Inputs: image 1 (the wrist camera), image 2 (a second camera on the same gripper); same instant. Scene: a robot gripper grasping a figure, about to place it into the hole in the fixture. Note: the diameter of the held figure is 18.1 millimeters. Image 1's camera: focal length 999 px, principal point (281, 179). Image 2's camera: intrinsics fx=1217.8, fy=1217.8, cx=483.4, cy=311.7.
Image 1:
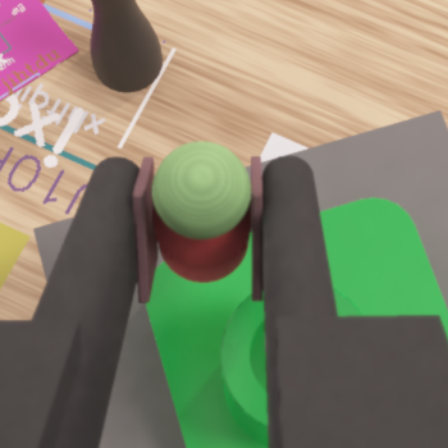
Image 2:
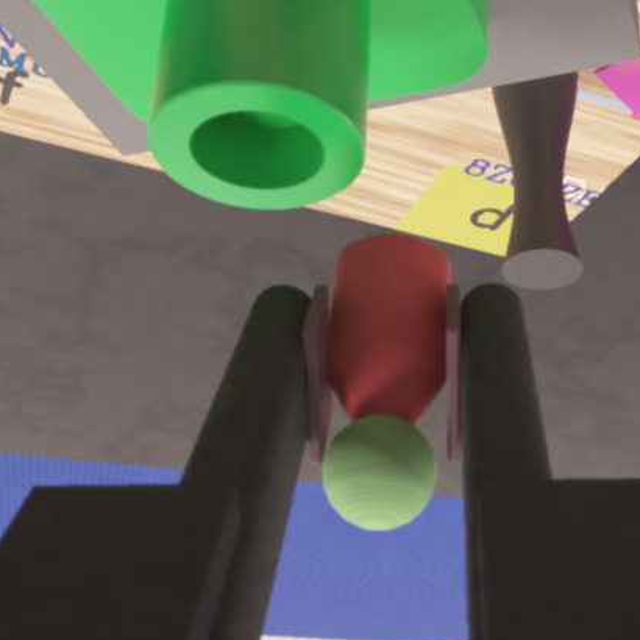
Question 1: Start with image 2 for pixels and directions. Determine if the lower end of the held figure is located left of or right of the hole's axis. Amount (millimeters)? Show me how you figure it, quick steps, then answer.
Leading end at (393, 265), hole at (257, 152)
Gap along the axis ≈ 5.8 mm
Pushed straight in, it lands at (394, 234)
Its miss has a component of 140.3 px right
Scale that way ≈ 6.64 px/mm
Offset = 140.3 / 6.64 = 21.1 mm
So: 21.1 mm right
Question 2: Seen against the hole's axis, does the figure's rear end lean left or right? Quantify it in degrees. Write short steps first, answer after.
Leading end at (393, 265)
30 mm back along its center line: (382, 437)
If it were straight, that would be at (388, 442)
The difference has a component of 7.7 px left
At about 6.87 px/mm, that's 7.7 / 6.87 = 1.1 mm
Its rear end leans asin(1.1 / 30) = 2° that way, so its leading end points right
So: 2° left
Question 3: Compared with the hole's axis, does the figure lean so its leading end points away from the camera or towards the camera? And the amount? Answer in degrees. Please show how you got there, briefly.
If it were straight, the figure would be seen about 60° from end-on
It's seen about 56° from end-on
Its rear end leans 60 - 56 = 4° towards the camera, so its leading end points away from the camera
So: 4° away
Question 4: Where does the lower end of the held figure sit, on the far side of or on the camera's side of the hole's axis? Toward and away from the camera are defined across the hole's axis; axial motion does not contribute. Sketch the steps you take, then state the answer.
Leading end at (393, 265), hole at (257, 152)
Gap along the axis ≈ 5.8 mm
Pushed straight in, it lands at (394, 234)
Its miss has a component of 72.7 px away from the camera
Scale that way ≈ 3.63 px/mm
Offset = 72.7 / 3.63 = 20.0 mm
So: Far side
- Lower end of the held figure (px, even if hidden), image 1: (203, 238)
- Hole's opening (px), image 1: (297, 354)
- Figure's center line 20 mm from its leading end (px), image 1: (202, 213)
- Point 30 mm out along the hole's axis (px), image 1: (306, 322)
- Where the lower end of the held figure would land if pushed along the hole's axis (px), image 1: (204, 246)
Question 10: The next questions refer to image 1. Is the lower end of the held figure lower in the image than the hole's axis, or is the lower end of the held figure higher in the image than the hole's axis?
Higher
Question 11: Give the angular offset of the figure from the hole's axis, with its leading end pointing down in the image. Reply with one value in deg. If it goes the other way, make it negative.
-4
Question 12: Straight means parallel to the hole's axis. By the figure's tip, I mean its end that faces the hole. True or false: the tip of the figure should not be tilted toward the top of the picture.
True
